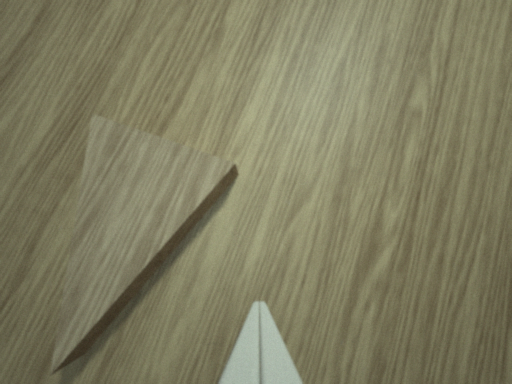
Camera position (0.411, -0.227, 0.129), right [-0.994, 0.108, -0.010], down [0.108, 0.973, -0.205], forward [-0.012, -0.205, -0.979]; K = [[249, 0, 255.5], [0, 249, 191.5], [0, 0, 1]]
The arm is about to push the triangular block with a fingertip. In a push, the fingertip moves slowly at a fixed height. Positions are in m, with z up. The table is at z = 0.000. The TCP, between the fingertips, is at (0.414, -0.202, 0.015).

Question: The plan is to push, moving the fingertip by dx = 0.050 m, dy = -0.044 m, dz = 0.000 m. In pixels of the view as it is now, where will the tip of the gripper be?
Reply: (141, 215)

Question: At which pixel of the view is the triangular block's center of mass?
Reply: (139, 210)

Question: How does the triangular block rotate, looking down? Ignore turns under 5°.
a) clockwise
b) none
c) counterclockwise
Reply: b

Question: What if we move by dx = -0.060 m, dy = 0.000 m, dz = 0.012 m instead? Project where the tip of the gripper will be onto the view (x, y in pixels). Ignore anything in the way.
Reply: (413, 293)
